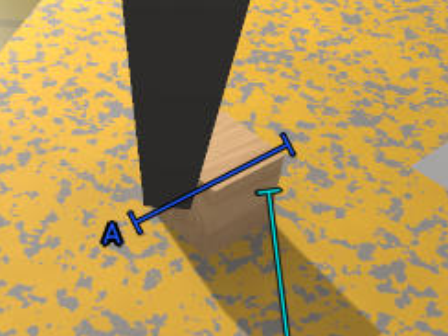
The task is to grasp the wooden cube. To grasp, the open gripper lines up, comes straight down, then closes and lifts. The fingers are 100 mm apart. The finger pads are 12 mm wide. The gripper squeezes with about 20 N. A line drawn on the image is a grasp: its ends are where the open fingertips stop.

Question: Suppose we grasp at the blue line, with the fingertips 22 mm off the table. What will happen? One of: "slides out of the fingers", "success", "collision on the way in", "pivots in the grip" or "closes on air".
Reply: success
